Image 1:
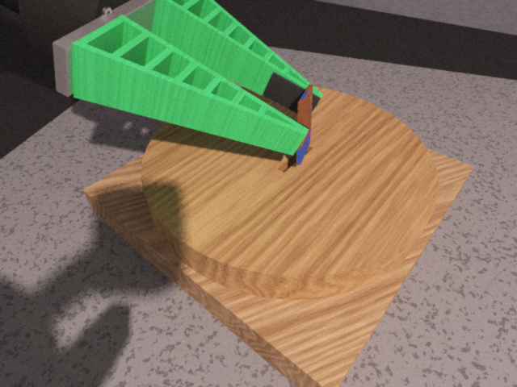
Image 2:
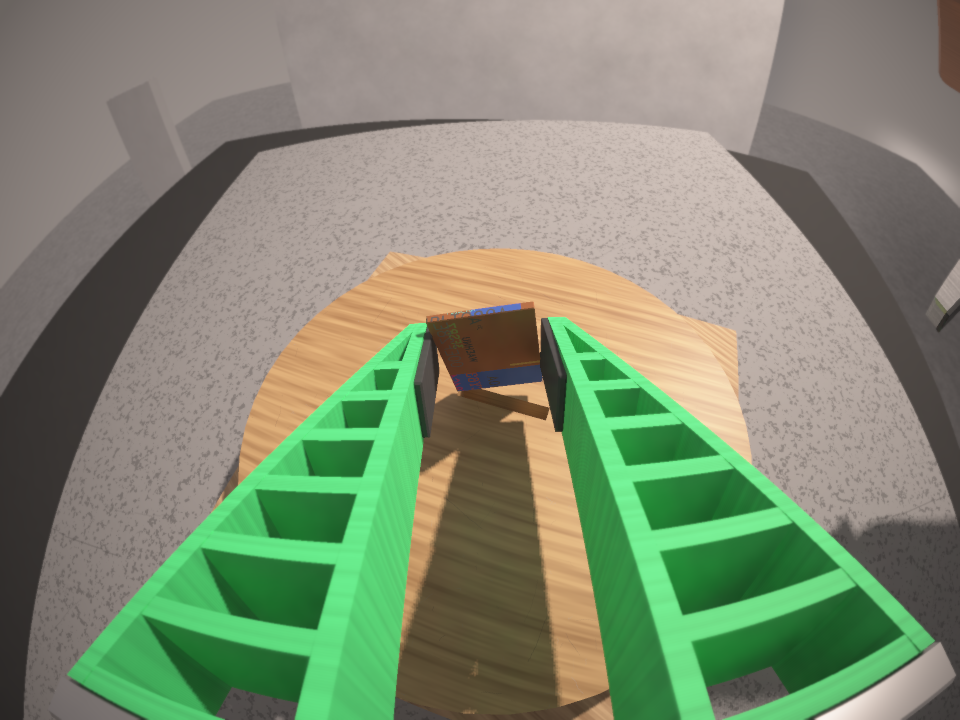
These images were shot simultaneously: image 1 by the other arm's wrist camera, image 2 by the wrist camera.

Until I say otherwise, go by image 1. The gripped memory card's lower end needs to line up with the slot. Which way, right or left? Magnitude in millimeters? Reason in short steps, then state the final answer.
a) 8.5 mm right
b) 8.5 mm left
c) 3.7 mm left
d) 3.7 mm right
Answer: Bottom at [303, 153], slot at [295, 158]
Gap along the axis ≈ 3.6 mm
Pushed straight in, it lands at [302, 158]
Its miss has a component of 7.2 px right
Scale that way ≈ 1.93 px/mm
Offset = 7.2 / 1.93 = 3.7 mm
Answer: c

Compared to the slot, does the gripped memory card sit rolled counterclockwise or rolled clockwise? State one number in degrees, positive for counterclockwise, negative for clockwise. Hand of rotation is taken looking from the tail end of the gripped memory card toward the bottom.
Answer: +22

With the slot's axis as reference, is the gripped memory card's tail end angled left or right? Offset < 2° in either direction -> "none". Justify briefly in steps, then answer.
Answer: Bottom at [303, 153]
30 mm back along its center line: [305, 96]
If it were straight, that would be at [309, 101]
The difference has a component of 4.5 px left
At about 2.19 px/mm, that's 4.5 / 2.19 = 2.1 mm
Its tail end leans asin(2.1 / 30) = 4° that way, so its bottom points right
Answer: left

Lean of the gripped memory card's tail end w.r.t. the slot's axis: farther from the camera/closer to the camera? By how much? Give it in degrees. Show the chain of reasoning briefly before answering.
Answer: If it were straight, the gripped memory card would be seen about 52° from end-on
It's seen about 61° from end-on
Its tail end leans 61 - 52 = 9° farther from the camera, so its bottom points closer to the camera
Answer: farther, 9°

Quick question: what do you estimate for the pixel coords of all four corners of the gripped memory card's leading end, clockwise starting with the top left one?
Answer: [306, 142], [310, 142], [300, 165], [296, 164]

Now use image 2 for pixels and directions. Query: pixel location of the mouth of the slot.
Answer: [502, 401]

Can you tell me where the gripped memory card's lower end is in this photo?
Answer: [499, 383]

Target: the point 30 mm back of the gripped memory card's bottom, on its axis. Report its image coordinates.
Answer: [480, 317]

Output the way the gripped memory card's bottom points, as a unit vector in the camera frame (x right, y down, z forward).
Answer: [0.18, 0.53, 0.83]

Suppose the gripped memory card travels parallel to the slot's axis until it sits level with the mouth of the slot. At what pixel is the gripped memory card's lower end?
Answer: [499, 390]
